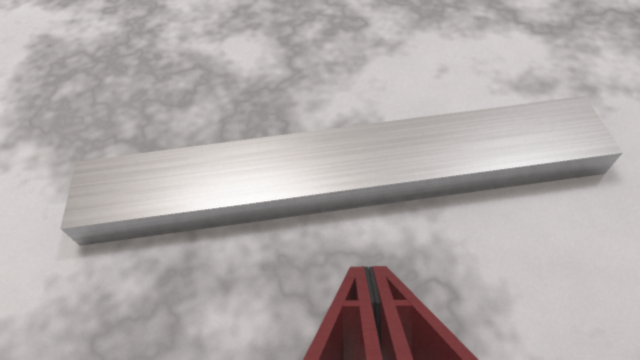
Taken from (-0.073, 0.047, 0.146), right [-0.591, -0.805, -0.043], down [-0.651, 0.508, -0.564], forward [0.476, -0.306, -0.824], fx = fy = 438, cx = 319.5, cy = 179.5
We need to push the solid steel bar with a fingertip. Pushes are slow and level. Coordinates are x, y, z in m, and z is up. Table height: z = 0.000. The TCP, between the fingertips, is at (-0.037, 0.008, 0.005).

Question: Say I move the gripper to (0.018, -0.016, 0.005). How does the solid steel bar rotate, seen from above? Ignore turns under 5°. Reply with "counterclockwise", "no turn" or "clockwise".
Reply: clockwise
